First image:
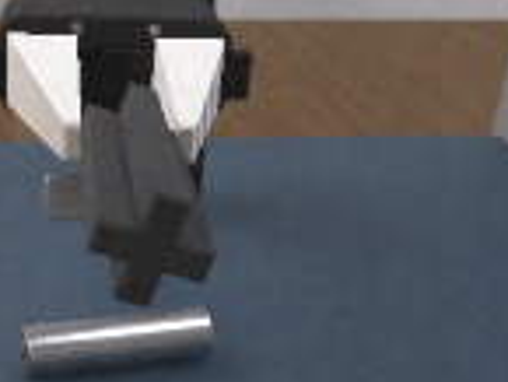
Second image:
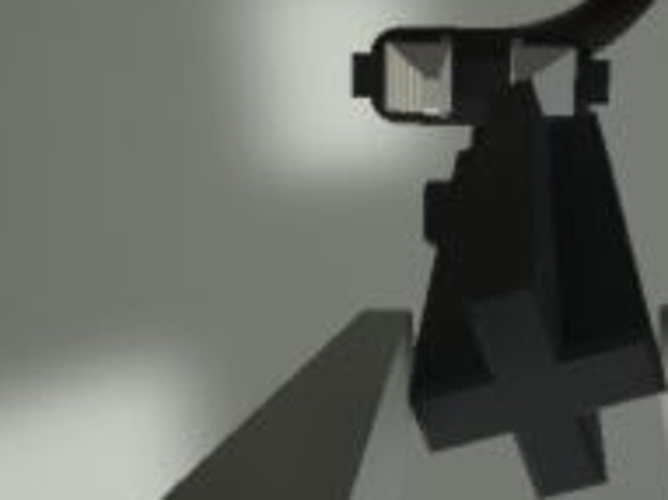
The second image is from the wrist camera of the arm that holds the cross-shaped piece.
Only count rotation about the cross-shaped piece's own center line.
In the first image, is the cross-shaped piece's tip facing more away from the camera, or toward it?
Toward
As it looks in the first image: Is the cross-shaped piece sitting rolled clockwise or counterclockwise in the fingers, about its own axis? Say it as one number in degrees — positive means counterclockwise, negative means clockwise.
-16
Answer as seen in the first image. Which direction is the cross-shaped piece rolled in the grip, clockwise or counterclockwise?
Clockwise
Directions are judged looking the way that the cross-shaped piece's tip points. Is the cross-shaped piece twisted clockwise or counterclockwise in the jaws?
Counterclockwise
